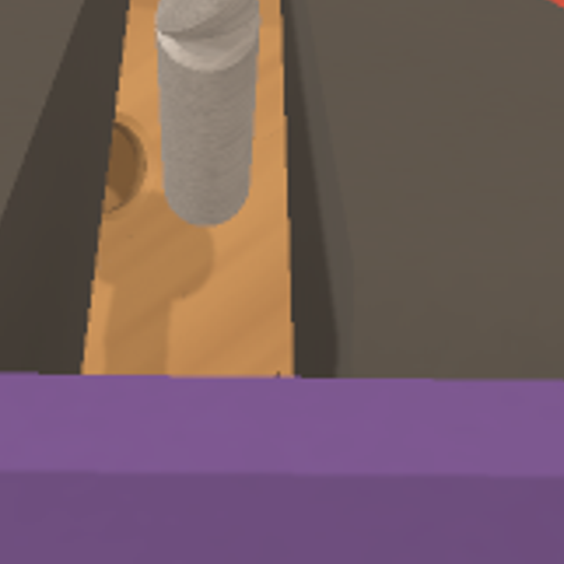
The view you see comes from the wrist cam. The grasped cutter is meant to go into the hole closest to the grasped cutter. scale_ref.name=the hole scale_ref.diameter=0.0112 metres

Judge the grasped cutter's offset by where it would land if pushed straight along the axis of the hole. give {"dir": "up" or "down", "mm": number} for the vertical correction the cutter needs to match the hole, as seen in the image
{"dir": "up", "mm": 3.3}
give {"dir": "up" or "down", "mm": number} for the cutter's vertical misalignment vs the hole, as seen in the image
{"dir": "down", "mm": 3.3}
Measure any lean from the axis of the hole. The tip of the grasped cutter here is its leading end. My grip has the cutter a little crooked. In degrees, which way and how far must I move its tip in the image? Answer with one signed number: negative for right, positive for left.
13.2°
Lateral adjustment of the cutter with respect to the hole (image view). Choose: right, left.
Left
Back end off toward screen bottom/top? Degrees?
Toward screen top, 16.1°
